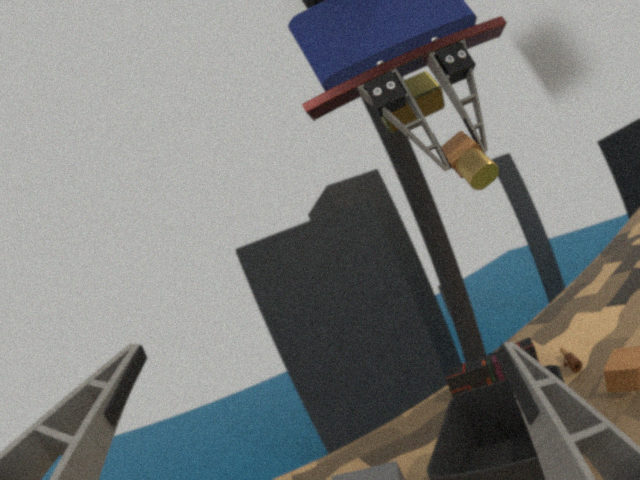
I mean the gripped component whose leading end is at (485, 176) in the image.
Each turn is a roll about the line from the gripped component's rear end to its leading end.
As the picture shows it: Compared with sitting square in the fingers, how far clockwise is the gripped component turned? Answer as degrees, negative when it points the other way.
-18
